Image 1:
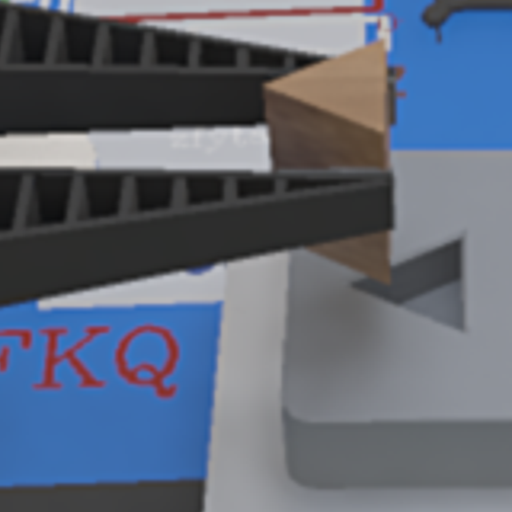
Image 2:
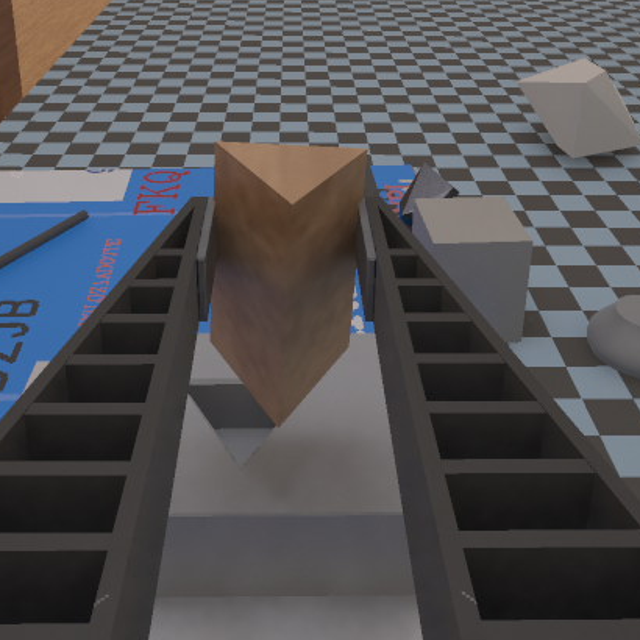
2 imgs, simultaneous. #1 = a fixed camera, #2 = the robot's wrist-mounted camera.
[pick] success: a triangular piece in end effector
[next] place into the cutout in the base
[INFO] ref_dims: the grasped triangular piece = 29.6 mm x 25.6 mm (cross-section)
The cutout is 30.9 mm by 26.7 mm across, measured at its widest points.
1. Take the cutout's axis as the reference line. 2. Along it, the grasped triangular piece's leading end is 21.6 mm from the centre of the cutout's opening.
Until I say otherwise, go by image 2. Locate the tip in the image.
(279, 369)
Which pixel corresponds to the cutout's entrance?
(244, 405)
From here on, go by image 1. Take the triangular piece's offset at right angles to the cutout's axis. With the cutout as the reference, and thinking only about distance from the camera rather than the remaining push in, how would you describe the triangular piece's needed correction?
Further from the camera
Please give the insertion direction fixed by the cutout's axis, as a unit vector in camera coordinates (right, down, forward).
[0.03, 0.82, 0.57]
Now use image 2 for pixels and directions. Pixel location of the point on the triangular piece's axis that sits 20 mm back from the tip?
(284, 284)
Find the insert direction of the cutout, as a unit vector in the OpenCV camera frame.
[-0.01, 0.94, 0.35]
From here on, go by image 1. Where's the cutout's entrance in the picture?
(423, 280)
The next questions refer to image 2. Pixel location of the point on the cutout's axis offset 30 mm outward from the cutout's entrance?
(242, 292)
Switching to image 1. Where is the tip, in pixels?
(353, 236)
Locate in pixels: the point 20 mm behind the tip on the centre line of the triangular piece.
(349, 171)
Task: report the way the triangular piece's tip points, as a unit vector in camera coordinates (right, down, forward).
[0.03, 0.79, 0.61]
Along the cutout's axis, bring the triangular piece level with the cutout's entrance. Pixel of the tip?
(356, 306)
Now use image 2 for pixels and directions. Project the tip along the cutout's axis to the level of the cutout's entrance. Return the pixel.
(279, 454)
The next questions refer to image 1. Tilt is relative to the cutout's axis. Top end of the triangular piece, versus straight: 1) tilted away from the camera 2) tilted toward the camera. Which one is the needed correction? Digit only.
1
